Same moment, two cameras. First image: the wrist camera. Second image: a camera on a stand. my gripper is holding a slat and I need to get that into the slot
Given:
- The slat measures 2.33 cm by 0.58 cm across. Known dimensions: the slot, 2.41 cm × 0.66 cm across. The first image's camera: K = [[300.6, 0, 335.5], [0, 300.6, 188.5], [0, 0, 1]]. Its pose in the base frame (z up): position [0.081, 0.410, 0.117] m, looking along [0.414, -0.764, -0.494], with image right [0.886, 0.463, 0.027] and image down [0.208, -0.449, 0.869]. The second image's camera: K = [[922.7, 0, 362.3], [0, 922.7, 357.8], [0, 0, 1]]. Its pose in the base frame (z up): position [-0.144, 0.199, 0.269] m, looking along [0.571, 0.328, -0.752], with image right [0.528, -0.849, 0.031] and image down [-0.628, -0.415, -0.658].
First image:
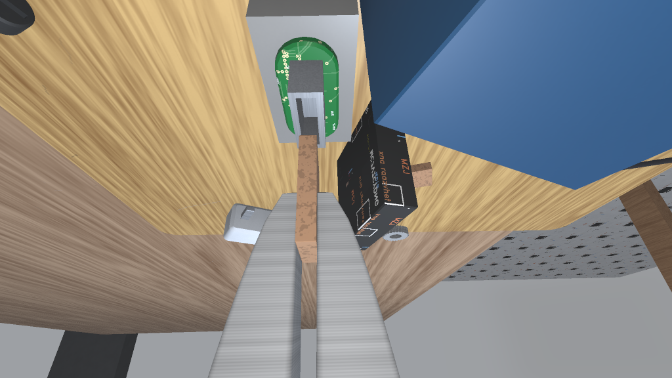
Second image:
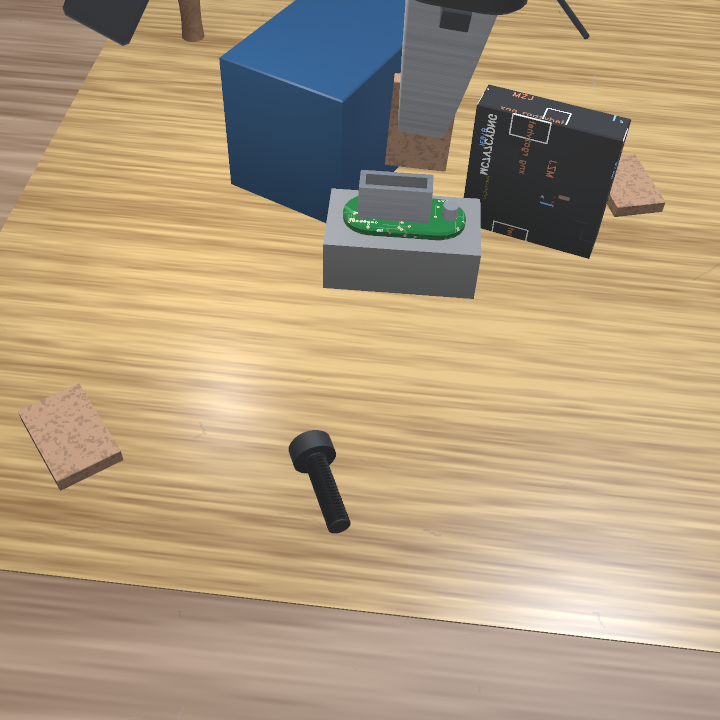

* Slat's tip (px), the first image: (310, 154)
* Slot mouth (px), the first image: (308, 123)
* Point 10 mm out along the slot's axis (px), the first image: (308, 146)
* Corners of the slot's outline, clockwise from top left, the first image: (295, 98), (315, 97), (319, 144), (302, 144)
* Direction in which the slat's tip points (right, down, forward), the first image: [-0.03, -0.89, 0.46]
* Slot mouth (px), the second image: (396, 181)
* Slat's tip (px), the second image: (415, 164)
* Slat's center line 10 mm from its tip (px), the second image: (418, 142)
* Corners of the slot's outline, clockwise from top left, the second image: (366, 173), (427, 178), (427, 188), (365, 184)
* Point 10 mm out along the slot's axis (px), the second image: (398, 160)
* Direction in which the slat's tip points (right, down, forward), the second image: [-0.07, 0.65, 0.75]
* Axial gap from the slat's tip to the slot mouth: 8.7 mm
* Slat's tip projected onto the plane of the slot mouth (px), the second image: (413, 182)
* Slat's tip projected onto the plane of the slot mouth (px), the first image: (310, 136)
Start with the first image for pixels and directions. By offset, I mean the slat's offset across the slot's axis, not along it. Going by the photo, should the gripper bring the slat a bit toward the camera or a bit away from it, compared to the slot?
A bit toward the camera, 6.8 mm.
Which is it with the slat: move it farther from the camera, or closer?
Move it closer to the camera, 6.8 mm.
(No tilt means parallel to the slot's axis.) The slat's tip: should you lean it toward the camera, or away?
away
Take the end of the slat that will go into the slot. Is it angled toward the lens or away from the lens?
Toward the lens
